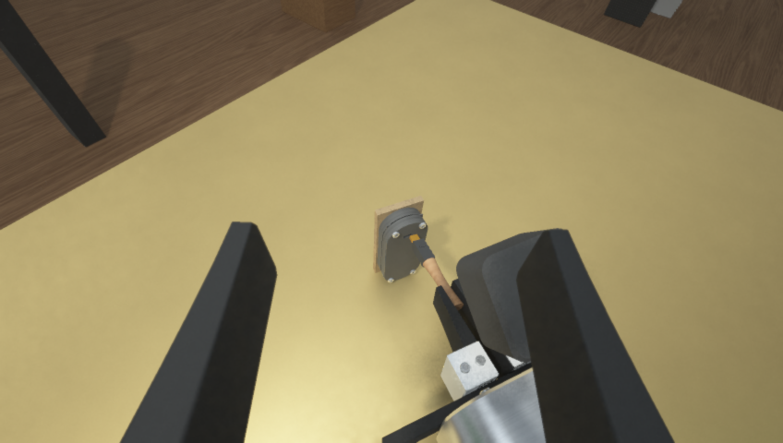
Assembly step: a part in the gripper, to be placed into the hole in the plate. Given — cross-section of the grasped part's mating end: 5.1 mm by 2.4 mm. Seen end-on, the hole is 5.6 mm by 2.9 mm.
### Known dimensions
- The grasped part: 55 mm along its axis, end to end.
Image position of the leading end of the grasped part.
(413,236)
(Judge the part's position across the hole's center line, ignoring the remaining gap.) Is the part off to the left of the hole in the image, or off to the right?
It's off to the right.
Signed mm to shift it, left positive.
3.0 mm
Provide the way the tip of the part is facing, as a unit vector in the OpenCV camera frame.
[-0.39, -0.67, 0.63]
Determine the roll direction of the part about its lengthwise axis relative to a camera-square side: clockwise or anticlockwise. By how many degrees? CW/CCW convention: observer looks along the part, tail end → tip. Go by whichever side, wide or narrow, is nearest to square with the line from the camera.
Unclear from this view: somewhere between 46° clockwise and 11° anticlockwise. I'd look again from closer, or from another side.
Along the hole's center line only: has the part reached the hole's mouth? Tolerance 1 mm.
yes
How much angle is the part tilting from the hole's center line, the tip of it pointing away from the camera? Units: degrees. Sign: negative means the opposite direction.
8
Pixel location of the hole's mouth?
(407,236)
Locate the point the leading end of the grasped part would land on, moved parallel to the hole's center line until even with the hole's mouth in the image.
(412,235)
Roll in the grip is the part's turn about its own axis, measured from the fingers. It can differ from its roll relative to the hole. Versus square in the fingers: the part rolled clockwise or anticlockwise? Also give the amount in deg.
Unclear from this view: somewhere between 24° clockwise and 34° anticlockwise. I'd look again from closer, or from another side.
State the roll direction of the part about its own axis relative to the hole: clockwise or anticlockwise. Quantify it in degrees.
Hard to tell from this view: probably between 28° clockwise and 30° anticlockwise. I'd look again from closer, or from another side.
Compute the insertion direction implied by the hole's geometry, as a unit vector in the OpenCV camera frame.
[-0.41, -0.75, 0.52]
